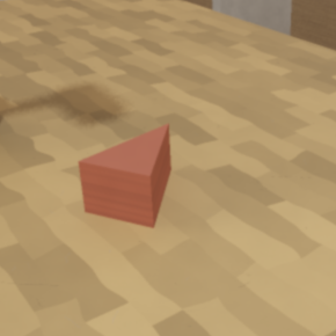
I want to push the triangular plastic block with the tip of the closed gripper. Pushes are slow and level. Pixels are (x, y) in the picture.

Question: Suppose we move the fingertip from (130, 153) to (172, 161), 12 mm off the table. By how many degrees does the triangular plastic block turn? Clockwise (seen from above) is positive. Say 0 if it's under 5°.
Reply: 31
